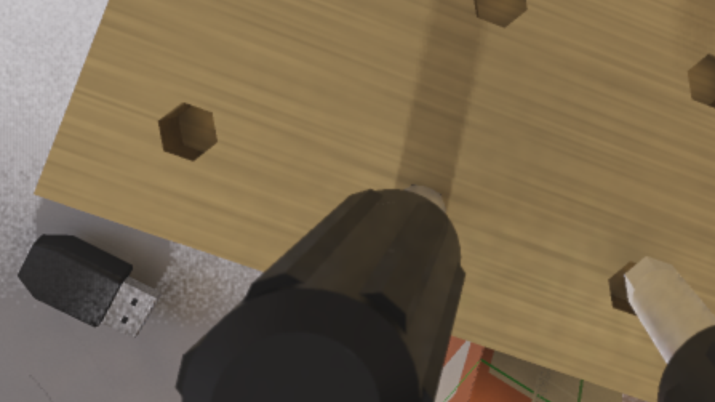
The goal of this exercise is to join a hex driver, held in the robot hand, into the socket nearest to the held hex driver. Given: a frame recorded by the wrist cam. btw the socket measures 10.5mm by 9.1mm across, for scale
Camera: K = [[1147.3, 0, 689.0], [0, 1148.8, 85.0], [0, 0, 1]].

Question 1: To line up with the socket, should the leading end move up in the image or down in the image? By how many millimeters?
down, 3.5 mm
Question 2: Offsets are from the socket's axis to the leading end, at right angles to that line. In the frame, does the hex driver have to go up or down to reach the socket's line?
It has to go down in the frame.
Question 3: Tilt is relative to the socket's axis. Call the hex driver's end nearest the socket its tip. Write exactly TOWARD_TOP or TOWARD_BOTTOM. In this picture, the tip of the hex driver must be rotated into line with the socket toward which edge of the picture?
TOWARD_BOTTOM
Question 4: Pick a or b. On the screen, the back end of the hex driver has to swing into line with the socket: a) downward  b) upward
b
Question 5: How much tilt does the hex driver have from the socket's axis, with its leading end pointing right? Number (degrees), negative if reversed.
-5
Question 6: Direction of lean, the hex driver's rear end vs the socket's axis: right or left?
right
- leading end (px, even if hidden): (649, 281)
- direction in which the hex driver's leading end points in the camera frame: [-0.23, -0.10, 0.97]
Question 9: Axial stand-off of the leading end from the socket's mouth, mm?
Can't tell exactly from nearly end-on: probably 0 to 16 mm. A side view would help.
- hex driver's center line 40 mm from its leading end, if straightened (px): (680, 341)
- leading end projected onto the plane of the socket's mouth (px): (643, 269)
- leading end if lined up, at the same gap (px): (640, 302)
